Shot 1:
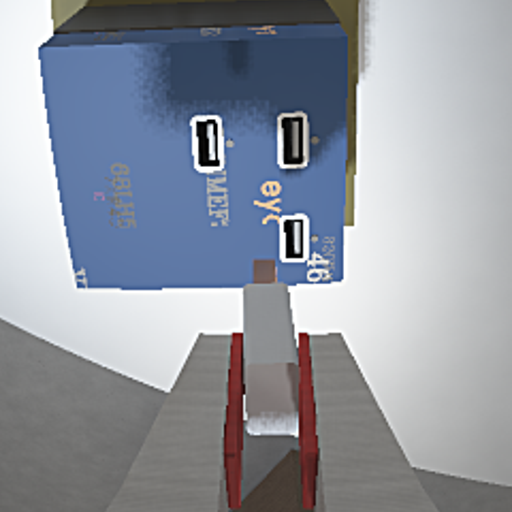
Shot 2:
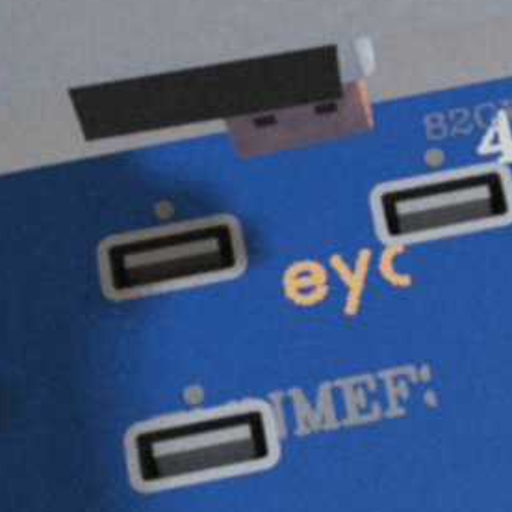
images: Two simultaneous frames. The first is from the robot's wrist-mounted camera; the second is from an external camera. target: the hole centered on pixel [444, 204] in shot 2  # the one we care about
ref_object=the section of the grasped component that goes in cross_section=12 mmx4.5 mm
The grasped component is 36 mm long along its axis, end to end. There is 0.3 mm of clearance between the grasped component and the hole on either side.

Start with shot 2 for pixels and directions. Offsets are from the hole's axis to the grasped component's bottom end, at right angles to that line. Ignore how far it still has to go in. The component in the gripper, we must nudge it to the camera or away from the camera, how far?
Away from the camera, 9.9 mm.
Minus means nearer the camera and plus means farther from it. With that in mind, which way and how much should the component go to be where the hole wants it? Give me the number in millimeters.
+9.9 mm
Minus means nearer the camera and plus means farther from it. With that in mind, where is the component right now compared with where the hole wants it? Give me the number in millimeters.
-9.9 mm
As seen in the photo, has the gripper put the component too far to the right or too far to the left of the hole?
It has put it too far to the left.
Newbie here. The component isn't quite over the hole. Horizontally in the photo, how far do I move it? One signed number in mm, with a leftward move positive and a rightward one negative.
-12.3 mm
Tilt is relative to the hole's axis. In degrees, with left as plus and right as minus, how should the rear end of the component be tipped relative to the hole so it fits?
-5°
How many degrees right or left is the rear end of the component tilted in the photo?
5° left.
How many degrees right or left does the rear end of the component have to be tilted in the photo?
5° right.
